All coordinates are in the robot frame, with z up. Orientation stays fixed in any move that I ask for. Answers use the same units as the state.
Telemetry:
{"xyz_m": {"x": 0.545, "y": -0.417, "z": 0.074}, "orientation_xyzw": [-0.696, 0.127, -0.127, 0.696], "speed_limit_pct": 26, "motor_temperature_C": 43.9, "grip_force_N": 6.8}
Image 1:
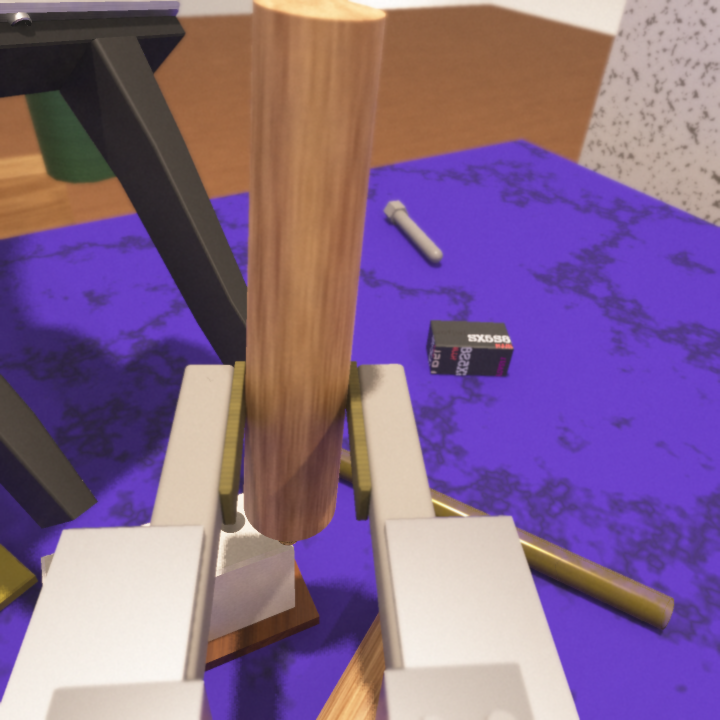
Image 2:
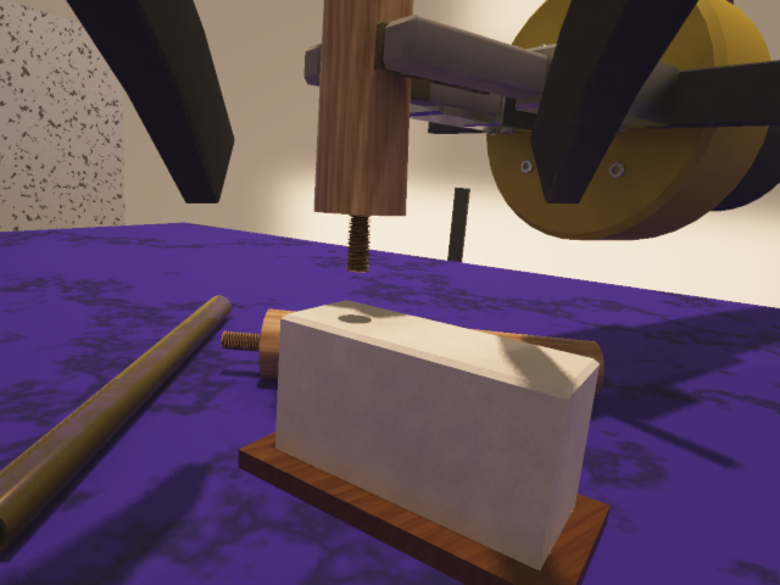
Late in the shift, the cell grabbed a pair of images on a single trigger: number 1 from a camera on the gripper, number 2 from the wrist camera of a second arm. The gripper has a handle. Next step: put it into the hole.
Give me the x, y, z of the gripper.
{"x": 0.545, "y": -0.417, "z": 0.074}
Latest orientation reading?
[-0.696, 0.127, -0.127, 0.696]
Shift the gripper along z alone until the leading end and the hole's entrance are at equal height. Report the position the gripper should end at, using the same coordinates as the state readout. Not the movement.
{"x": 0.545, "y": -0.417, "z": 0.067}
